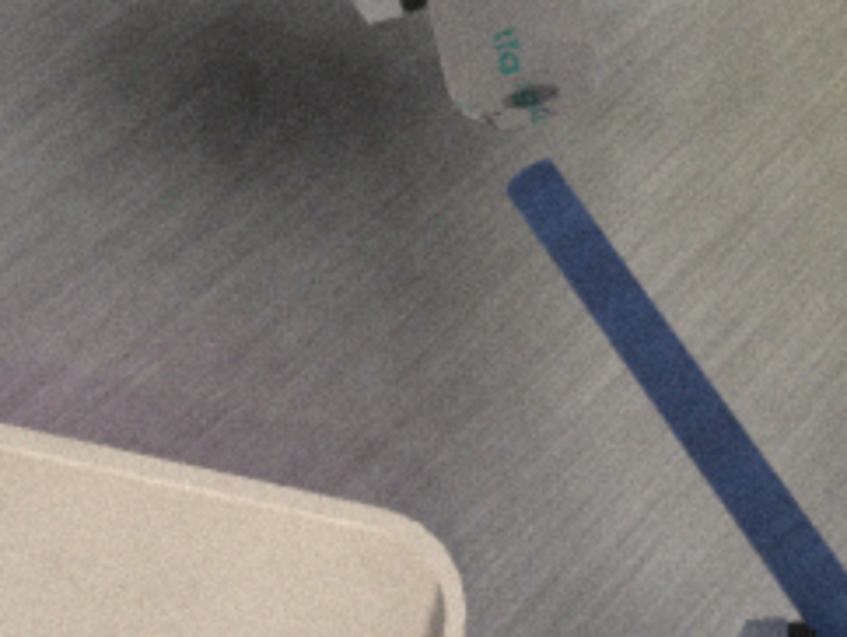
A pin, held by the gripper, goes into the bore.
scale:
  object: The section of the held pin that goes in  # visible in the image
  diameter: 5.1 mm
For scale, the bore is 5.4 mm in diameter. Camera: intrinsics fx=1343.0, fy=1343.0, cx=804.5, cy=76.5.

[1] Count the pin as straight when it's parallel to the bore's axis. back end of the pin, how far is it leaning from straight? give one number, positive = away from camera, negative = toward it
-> -4.3°
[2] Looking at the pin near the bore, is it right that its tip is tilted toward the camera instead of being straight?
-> No
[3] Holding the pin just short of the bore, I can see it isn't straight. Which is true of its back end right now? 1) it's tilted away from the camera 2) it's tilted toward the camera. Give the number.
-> 2
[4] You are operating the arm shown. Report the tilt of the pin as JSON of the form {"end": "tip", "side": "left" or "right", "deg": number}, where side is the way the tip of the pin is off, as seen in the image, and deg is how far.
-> {"end": "tip", "side": "left", "deg": 19.4}
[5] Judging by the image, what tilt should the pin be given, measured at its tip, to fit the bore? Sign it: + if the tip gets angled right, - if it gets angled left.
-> 19.4°
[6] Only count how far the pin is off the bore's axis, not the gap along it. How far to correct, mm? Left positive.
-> -1.9 mm
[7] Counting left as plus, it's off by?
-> 1.9 mm
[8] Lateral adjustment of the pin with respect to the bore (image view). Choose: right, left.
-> Right
